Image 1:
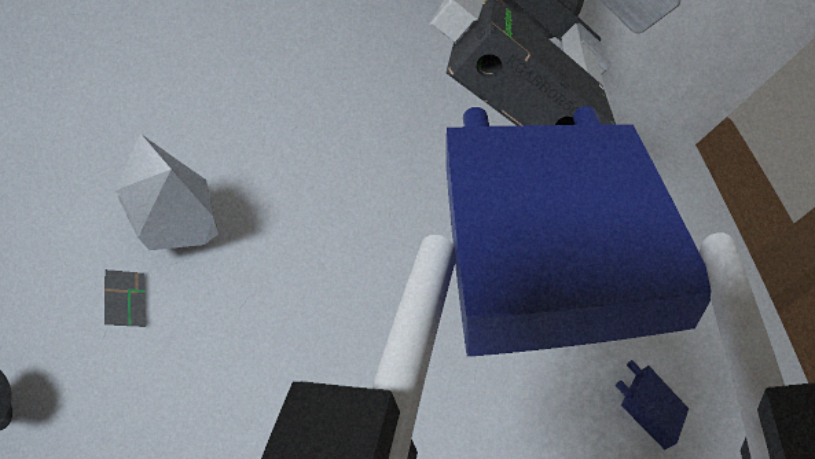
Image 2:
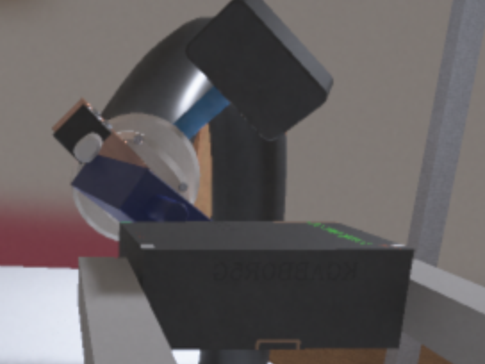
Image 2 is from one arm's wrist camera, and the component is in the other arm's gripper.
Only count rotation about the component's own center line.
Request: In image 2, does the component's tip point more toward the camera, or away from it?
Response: toward
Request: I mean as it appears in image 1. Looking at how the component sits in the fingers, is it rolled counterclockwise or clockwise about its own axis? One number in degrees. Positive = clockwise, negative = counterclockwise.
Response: 10
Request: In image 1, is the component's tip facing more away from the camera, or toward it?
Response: away
